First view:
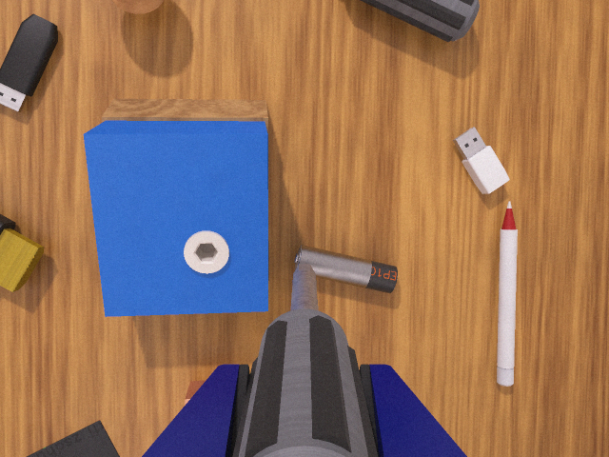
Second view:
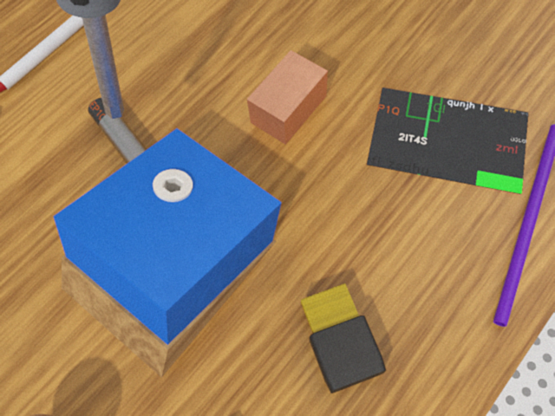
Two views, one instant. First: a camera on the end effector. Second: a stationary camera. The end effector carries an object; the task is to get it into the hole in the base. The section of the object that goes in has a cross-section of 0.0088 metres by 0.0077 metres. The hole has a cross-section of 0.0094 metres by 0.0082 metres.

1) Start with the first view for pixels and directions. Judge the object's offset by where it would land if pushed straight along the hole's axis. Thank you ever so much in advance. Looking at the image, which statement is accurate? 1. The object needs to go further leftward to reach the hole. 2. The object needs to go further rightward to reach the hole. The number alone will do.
1
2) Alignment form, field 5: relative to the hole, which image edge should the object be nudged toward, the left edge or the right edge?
Left edge
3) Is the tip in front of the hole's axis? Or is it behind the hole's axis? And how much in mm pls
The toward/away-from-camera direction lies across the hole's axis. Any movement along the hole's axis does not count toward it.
behind, 2.7 mm
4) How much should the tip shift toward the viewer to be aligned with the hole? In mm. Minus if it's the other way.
2.7
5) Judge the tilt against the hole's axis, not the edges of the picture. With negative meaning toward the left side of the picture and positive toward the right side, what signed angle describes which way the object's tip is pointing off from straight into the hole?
+6°
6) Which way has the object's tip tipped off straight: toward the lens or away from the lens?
Away from the lens, by 8°.
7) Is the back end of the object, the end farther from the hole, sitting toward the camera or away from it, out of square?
Toward the camera
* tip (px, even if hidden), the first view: (304, 273)
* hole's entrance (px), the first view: (206, 253)
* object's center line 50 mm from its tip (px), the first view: (304, 319)
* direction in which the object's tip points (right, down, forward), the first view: [0.00, -0.20, 0.98]
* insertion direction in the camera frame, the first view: [-0.10, -0.34, 0.94]
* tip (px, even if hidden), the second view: (115, 112)
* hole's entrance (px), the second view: (172, 184)
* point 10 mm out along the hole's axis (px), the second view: (172, 170)
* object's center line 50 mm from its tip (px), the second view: (98, 38)
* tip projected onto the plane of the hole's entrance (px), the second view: (118, 139)
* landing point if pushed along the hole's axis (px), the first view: (299, 254)
